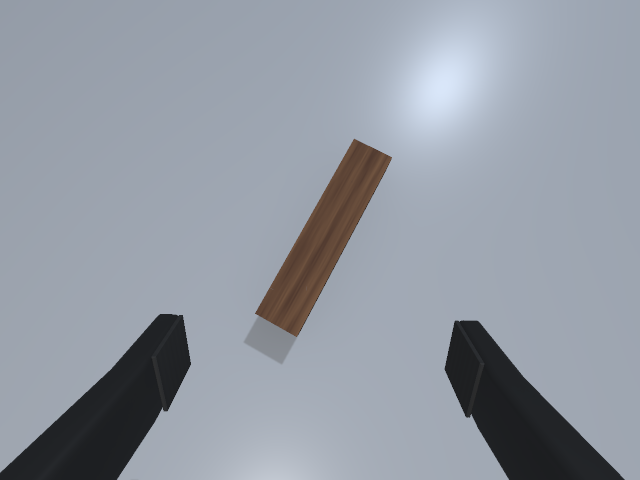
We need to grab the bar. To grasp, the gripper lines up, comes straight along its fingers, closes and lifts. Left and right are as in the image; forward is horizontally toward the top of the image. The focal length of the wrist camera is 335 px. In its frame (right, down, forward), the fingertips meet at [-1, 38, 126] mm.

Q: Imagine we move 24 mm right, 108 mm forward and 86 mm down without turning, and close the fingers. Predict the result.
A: It slips out of the fingers as they lift.

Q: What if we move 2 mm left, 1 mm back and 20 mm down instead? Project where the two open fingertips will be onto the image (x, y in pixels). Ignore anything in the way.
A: [200, 338] and [425, 342]

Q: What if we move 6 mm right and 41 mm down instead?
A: [232, 333] and [430, 337]

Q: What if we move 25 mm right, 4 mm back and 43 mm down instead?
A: [270, 342] and [467, 346]

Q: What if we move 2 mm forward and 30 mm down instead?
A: [212, 330] and [424, 335]
